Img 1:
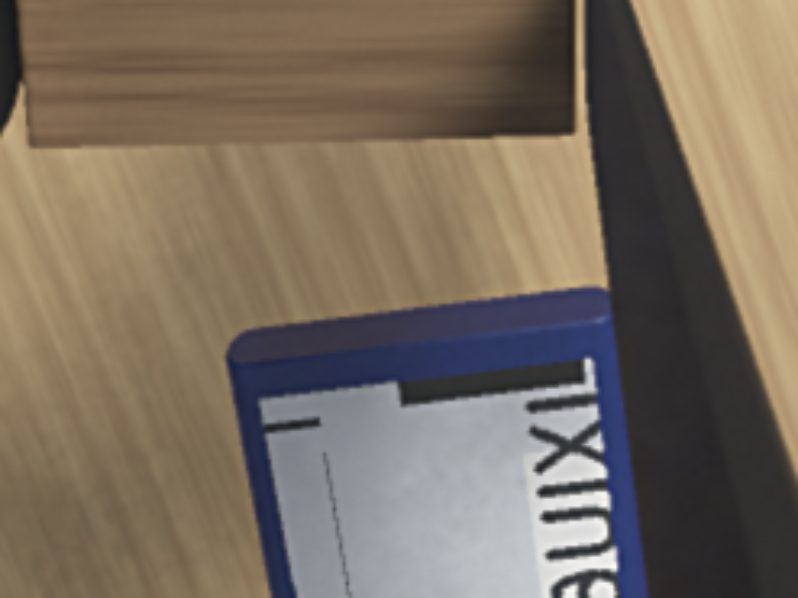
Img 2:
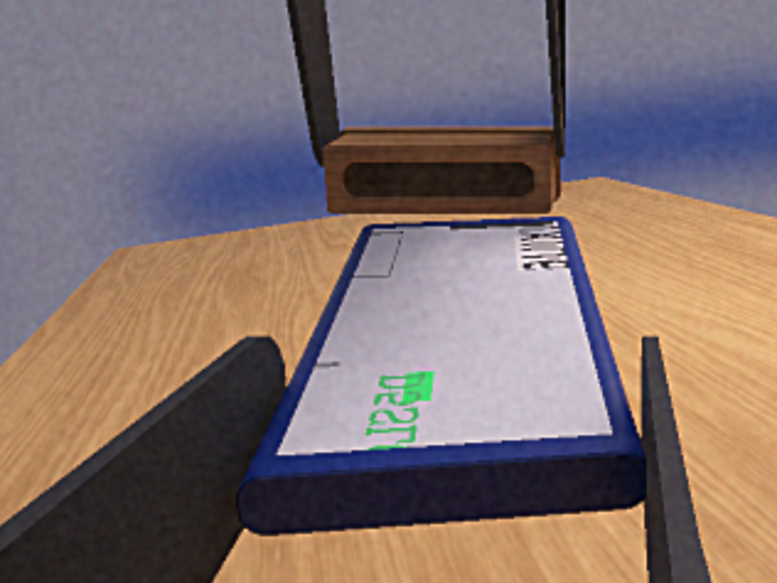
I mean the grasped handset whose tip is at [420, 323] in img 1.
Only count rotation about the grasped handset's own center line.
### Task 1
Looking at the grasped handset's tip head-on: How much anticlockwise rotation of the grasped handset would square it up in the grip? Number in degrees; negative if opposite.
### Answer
0.8
